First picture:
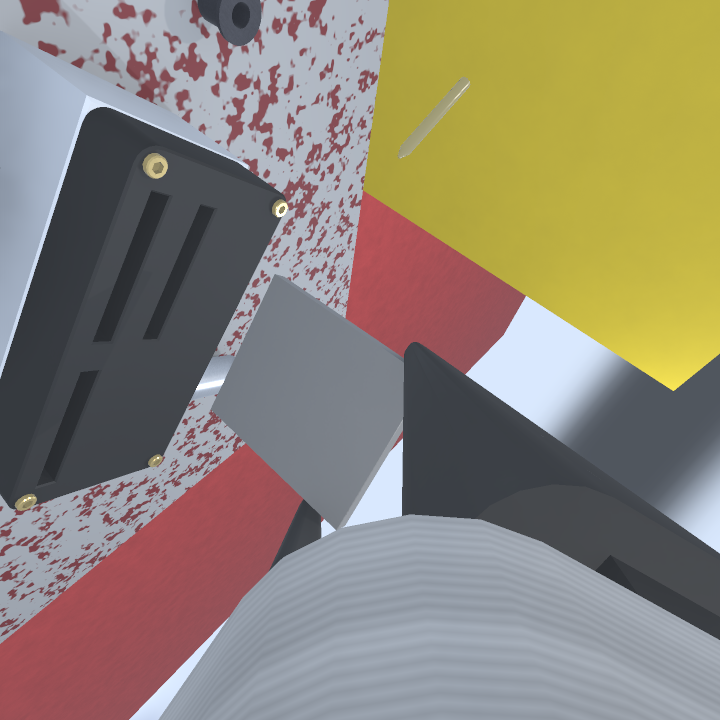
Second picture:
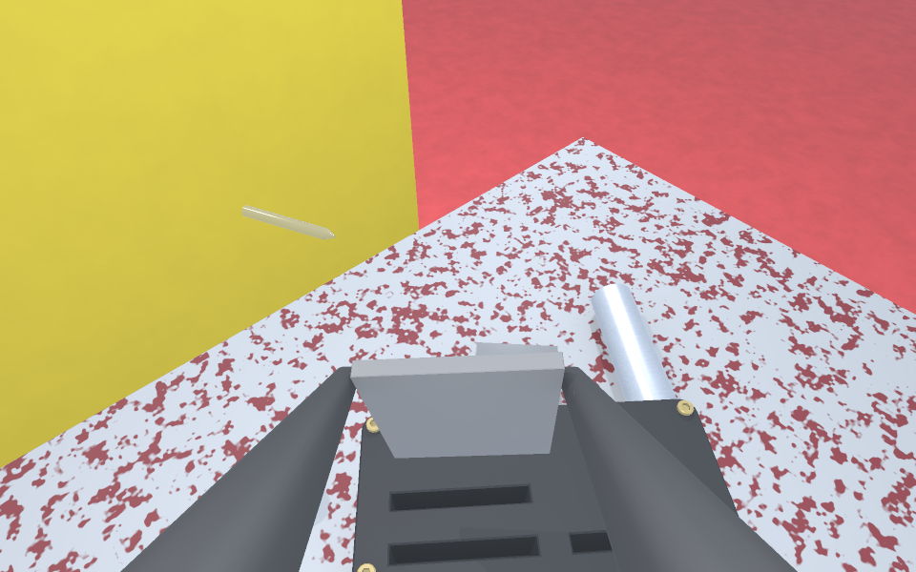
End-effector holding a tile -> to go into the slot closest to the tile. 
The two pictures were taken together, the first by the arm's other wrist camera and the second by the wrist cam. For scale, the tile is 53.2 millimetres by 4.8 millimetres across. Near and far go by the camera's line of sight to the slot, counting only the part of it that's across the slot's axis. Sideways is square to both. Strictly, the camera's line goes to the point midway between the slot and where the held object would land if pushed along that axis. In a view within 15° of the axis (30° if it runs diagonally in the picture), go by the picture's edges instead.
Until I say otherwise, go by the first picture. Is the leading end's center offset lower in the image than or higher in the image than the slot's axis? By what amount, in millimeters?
Lower, 1.8 mm
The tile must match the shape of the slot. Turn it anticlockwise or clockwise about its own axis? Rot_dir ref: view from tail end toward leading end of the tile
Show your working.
Across its leading end, its midline runs from (215, 408) to (279, 275)
Matched to the slot, that would run from (218, 408) to (276, 274)
So it's rolled about 3° clockwise
Answer: Anticlockwise
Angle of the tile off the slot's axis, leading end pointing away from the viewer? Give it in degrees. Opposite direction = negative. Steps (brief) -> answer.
Leading end at (246, 344)
50 mm back along its center line: (351, 431)
If it were straight, that would be at (353, 439)
The difference has a component of 4.9 px toward the viewer
At about 0.79 px/mm, that's 4.9 / 0.79 = 6.2 mm
Its tail end leans asin(6.2 / 50) = 7° that way, so its leading end points away from the viewer
Answer: 7
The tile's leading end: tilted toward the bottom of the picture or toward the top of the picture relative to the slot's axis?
Down
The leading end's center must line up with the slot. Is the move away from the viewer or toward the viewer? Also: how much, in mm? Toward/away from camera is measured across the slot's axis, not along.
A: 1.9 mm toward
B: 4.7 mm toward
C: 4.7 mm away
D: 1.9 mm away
B
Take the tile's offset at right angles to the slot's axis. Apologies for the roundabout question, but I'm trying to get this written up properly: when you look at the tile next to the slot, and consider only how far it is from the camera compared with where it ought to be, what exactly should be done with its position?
Move it closer to the camera
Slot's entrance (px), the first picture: (178, 277)
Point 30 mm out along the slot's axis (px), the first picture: (232, 325)
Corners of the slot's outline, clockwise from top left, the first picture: (201, 205), (215, 210), (158, 339), (143, 340)
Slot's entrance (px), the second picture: (460, 497)
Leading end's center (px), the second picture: (471, 449)
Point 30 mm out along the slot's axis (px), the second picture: (461, 466)
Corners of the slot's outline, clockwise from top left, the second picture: (390, 493), (529, 485), (531, 501), (390, 510)
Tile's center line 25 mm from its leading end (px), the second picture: (466, 421)
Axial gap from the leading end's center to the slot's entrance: 35.9 mm
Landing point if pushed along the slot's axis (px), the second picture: (469, 488)
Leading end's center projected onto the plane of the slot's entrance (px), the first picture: (181, 287)
